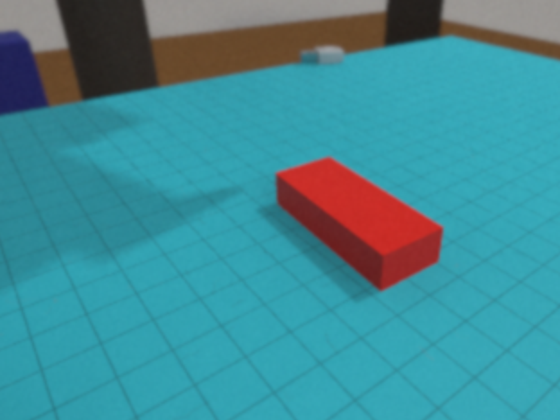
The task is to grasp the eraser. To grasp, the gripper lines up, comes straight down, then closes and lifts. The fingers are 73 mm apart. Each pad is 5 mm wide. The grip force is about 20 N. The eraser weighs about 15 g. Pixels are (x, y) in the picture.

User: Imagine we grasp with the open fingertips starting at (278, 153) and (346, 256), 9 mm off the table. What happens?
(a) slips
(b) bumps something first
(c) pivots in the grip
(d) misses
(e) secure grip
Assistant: a
